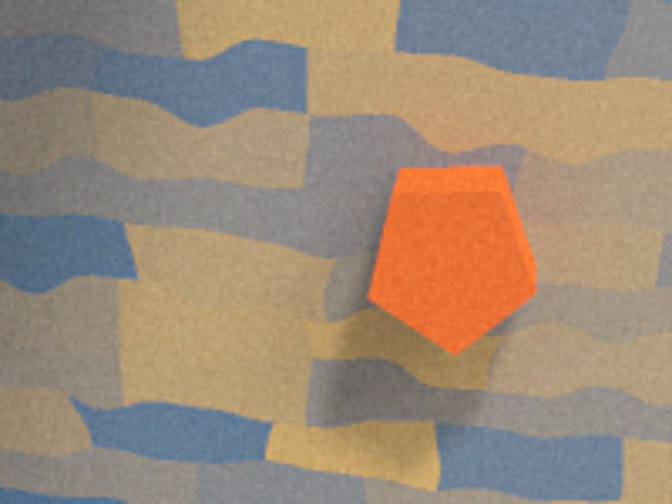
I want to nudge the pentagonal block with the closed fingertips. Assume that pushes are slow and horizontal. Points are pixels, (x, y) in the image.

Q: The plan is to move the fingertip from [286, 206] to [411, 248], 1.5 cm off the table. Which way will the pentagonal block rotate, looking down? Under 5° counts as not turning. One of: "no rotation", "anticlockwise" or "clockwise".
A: no rotation

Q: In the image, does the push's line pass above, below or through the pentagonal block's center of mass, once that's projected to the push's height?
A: Through it

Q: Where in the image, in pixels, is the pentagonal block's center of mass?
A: [452, 253]
